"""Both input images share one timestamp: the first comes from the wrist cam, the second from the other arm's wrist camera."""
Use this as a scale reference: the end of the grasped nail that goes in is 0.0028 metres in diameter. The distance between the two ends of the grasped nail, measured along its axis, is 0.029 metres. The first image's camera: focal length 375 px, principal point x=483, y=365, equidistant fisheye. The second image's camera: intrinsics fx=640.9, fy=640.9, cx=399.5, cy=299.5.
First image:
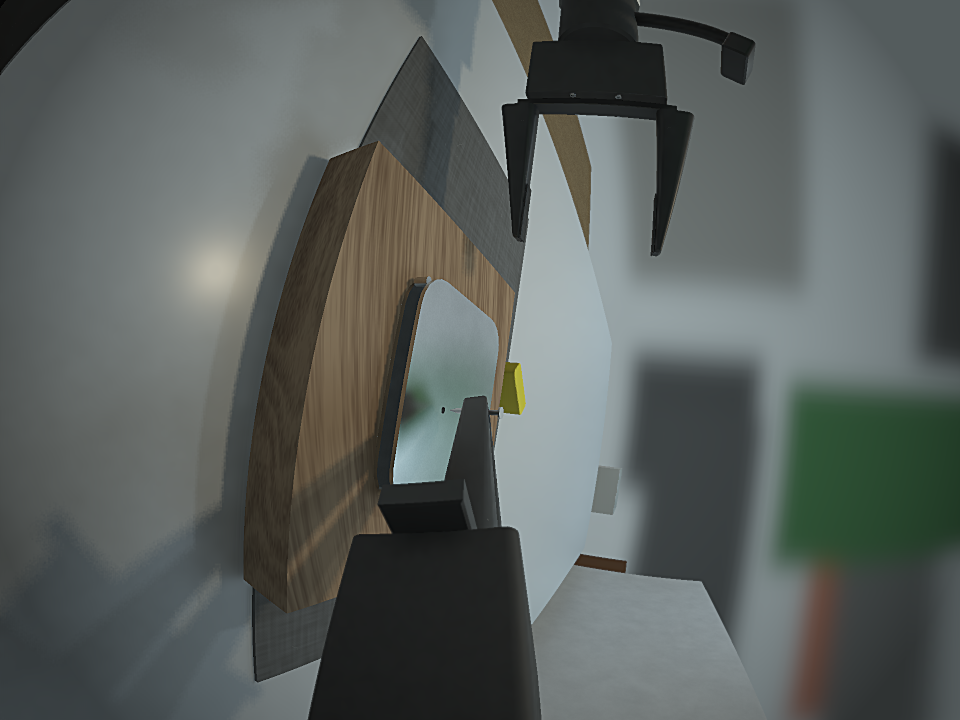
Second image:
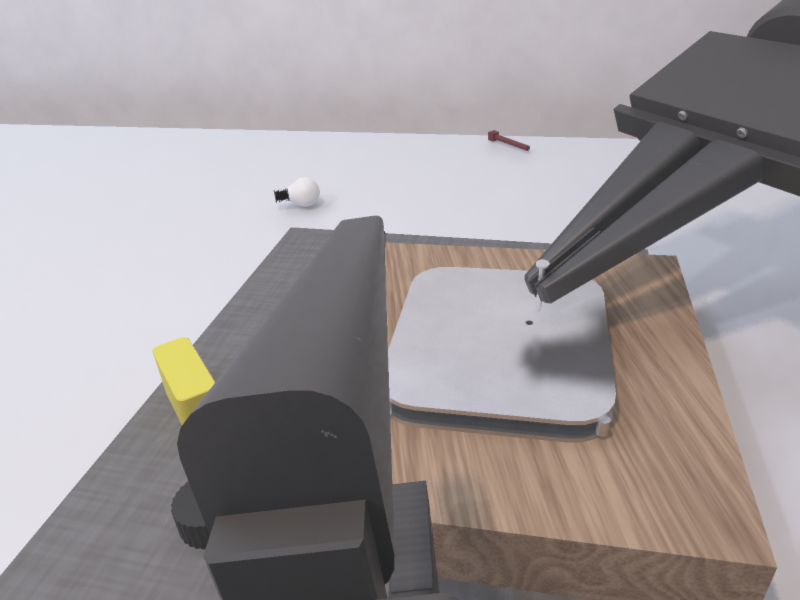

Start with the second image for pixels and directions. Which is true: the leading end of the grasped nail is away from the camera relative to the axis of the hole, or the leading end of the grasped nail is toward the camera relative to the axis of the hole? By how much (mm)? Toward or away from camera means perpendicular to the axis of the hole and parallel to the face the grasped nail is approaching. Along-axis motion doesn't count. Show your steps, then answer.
The second image: tip at x=537, y=312, hole at x=529, y=322
The first image: tip at x=450, y=410, hole at x=443, y=410
Let g be the gap along the axis, d the offset away from the second image's camera, and s the offset to the right in the second image
s ≈ 3.8 mm
In the second image it looks 5.1 mm out along the axis: 0.82 g + 0.57 d = 5.1
In the first image it looks -0.6 mm across the axis (down is positive): 1.0 d - 0.05 s = -0.6
Solving: g = 6.5 mm, d = -0.4 mm
=> Toward, 0.4 mm

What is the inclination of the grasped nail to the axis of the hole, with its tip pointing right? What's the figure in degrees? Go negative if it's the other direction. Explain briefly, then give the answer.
Tip at x=537, y=312
20 mm back along its center line: x=541, y=279
If it were straight, that would be at x=540, y=278
The difference has a component of 0.7 px right
At about 2.16 px/mm, that's 0.7 / 2.16 = 0.3 mm
Its rear end leans asin(0.3 / 20) = 1° that way, so its tip points left
=> -1

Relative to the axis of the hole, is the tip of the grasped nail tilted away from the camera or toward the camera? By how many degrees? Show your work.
Tip at x=537, y=312
20 mm back along its center line: x=541, y=279
If it were straight, that would be at x=540, y=278
The difference has a component of 1.4 px toward the camera
At about 1.09 px/mm, that's 1.4 / 1.09 = 1.3 mm
Its rear end leans asin(1.3 / 20) = 4° that way, so its tip points away from the camera
=> Away, 4°
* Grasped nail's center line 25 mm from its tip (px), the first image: x=493, y=412
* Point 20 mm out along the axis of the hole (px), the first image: x=475, y=414
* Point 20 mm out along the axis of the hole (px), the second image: x=531, y=288
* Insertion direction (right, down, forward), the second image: [0.05, 0.84, 0.54]
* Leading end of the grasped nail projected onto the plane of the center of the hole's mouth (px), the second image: x=537, y=323
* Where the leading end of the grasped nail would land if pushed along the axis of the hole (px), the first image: x=439, y=408
